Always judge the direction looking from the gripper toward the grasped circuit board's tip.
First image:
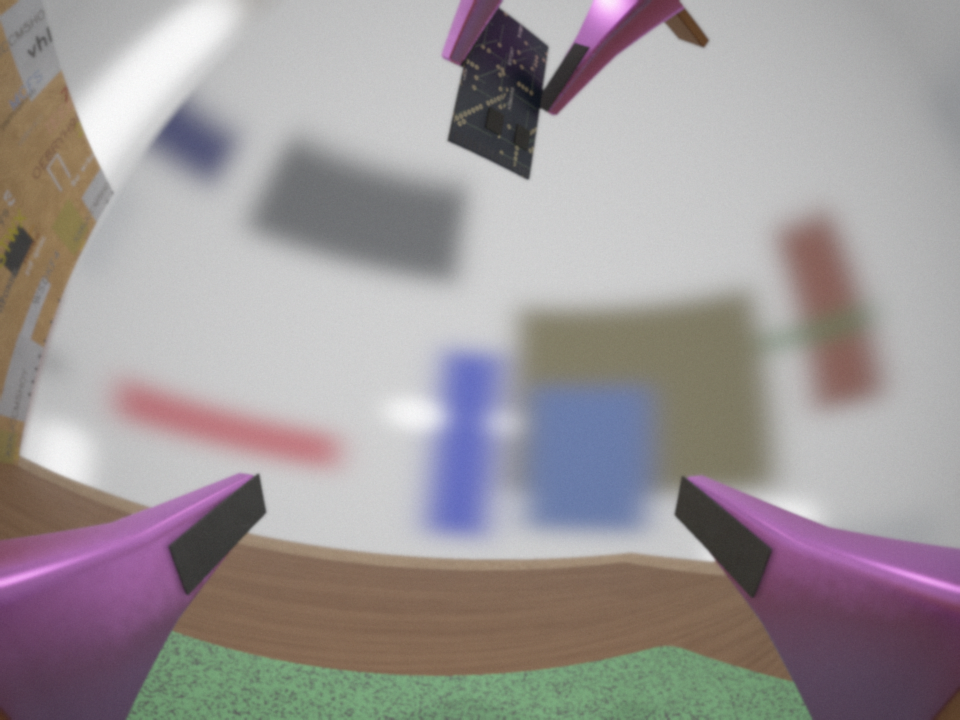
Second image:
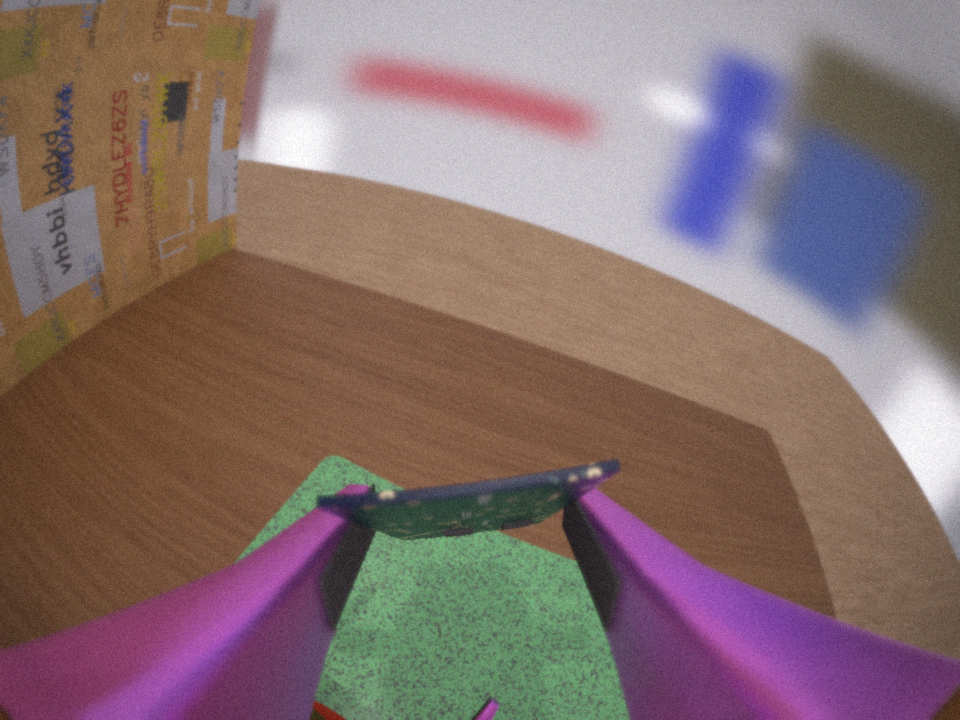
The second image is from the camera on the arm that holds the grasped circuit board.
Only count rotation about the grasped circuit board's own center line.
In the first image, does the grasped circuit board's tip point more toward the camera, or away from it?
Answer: toward
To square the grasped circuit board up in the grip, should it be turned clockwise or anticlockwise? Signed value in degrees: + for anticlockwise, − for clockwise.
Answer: -7.7
